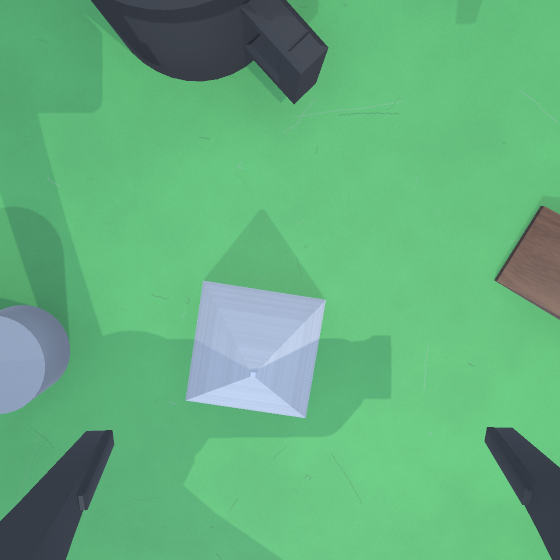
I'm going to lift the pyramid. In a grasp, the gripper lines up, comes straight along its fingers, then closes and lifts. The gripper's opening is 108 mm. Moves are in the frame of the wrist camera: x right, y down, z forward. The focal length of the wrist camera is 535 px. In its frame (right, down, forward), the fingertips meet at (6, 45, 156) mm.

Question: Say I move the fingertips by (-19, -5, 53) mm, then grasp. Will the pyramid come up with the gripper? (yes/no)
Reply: no

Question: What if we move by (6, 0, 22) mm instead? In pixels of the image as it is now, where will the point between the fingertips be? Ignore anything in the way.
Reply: (317, 416)

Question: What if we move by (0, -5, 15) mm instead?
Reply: (299, 404)

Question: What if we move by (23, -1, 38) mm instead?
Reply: (361, 401)
